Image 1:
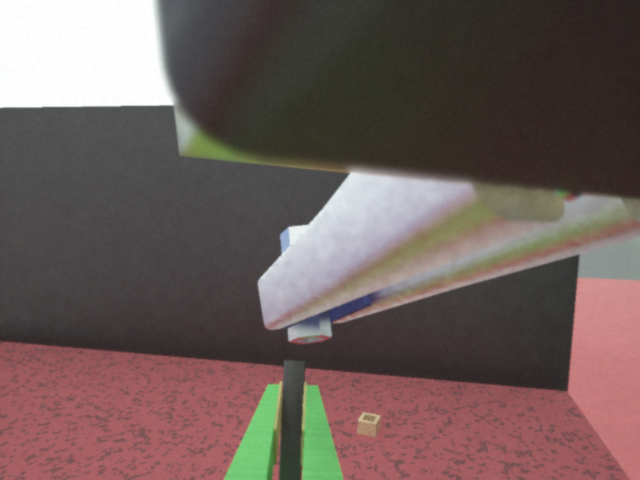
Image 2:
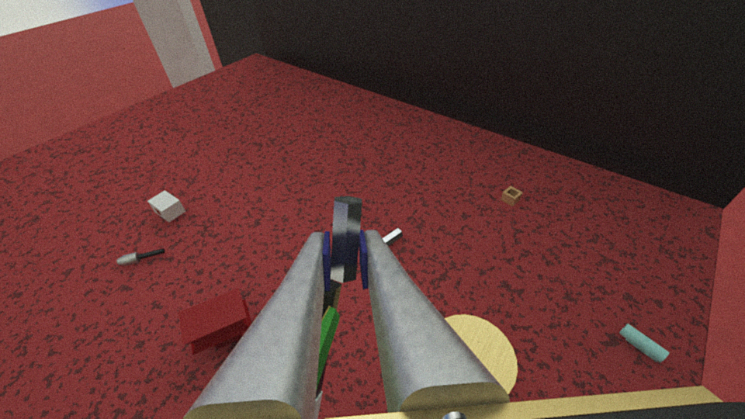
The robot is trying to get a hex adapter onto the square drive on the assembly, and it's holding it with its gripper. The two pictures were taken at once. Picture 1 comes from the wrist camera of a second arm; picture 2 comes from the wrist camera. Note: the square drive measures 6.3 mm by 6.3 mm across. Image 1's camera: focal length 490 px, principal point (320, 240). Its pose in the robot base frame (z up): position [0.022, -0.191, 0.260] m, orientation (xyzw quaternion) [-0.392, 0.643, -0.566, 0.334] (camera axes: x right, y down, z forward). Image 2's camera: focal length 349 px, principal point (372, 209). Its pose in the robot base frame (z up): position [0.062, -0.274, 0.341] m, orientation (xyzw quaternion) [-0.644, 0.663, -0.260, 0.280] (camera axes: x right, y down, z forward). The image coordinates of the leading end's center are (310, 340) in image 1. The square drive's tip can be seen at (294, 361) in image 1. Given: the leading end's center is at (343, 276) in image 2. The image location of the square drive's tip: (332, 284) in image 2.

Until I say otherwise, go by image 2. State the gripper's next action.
Swing the hex adapter's back end 6.2° to the right and 3.9° toward the viewer, pivoting on its leading end. Twist it 32.6° anticlockwise, as seen from its back end. Shift the hex adapter 4 mm to the left and 2 mm away from the viewer. Then guide it straight on.
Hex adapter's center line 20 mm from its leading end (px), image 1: (304, 277)
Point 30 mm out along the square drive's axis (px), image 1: (298, 267)
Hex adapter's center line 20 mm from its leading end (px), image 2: (346, 234)
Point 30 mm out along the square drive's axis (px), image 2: (343, 226)
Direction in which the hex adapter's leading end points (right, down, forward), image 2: [-0.08, 0.95, 0.29]
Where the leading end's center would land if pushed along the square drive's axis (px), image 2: (340, 288)
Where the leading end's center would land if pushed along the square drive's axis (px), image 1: (309, 362)
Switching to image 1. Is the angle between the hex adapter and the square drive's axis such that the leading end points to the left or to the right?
Right
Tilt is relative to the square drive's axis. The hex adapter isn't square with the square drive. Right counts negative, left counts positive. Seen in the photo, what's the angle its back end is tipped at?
7.3°
